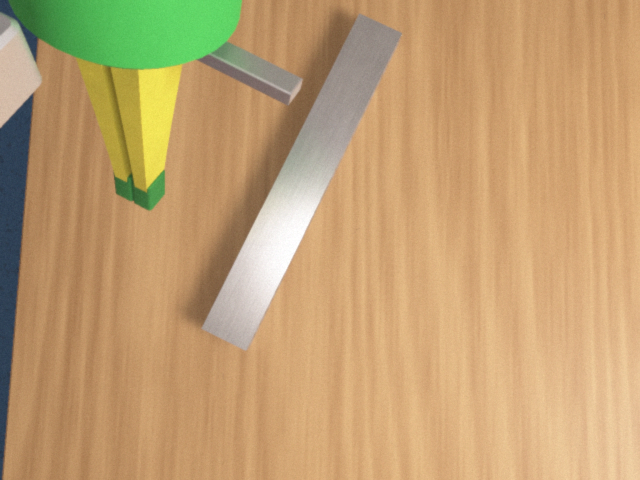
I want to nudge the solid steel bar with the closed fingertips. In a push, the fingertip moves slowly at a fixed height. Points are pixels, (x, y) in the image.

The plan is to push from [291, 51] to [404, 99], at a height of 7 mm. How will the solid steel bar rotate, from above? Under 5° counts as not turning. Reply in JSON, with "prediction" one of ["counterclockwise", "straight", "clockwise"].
{"prediction": "clockwise"}
